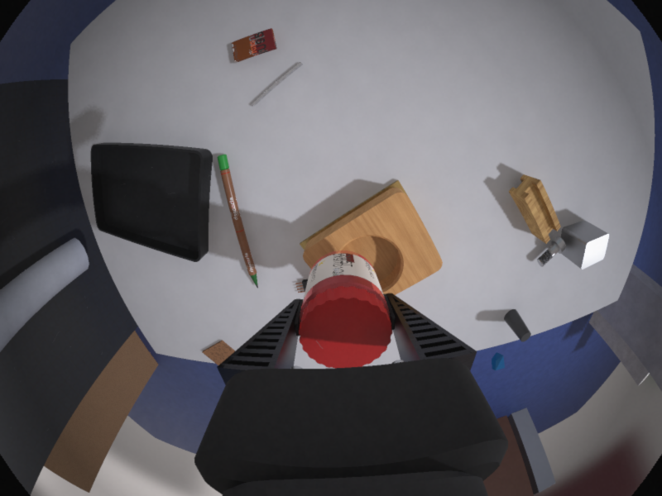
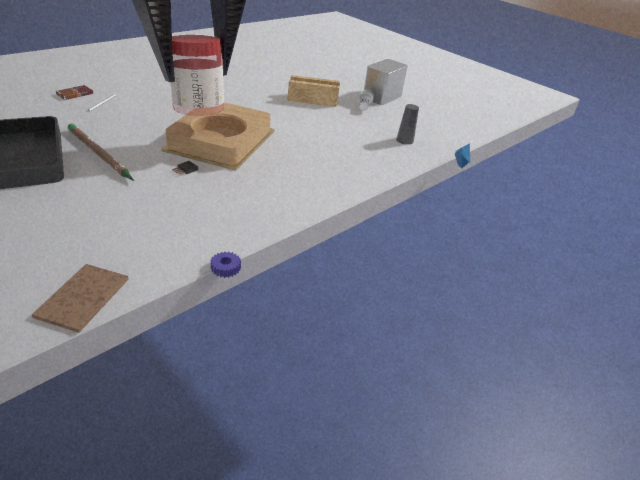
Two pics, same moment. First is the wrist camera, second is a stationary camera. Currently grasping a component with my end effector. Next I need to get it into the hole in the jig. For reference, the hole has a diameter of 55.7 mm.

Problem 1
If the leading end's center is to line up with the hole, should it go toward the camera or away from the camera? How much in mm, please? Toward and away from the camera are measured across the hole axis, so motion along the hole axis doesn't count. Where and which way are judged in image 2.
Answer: Away, 9.9 mm

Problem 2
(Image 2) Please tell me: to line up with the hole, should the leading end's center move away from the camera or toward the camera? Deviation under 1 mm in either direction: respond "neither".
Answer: Away

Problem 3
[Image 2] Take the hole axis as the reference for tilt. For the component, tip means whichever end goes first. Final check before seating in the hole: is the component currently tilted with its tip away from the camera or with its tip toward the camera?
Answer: It is tilted with its tip 7.6° toward the camera.

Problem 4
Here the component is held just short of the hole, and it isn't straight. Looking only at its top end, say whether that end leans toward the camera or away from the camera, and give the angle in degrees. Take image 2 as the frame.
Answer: Away from the camera, 7.6°

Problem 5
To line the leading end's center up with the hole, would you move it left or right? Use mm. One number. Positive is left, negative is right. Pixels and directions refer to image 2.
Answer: -20.1

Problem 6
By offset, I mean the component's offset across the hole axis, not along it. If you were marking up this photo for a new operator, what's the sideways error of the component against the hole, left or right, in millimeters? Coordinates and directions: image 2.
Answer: Left, 20.1 mm
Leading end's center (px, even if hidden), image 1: (342, 281)
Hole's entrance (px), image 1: (369, 267)
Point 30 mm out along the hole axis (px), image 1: (372, 287)
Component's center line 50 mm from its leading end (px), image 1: (344, 318)
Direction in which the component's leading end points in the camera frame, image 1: [0.02, -0.31, 0.95]
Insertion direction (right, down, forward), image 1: [0.05, -0.43, 0.90]
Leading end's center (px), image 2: (199, 109)
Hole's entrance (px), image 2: (219, 124)
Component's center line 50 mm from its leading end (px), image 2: (195, 58)
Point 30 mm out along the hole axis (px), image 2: (218, 98)
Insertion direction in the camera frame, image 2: [-0.10, 0.79, 0.61]
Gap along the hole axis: 21.9 mm
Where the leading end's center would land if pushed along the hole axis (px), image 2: (200, 128)
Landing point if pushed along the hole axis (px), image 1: (342, 267)
